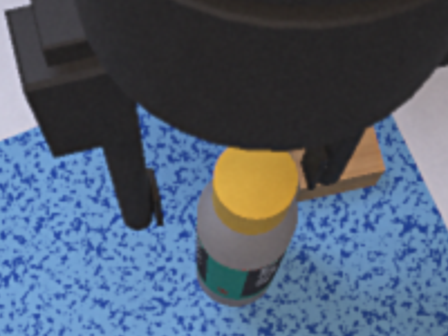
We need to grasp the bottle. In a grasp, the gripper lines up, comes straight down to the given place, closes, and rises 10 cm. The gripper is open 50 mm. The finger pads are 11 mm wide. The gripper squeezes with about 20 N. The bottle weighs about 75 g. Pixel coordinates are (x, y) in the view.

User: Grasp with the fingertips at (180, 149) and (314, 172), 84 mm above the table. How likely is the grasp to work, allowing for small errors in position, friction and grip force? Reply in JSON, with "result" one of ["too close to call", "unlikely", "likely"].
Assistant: {"result": "unlikely"}
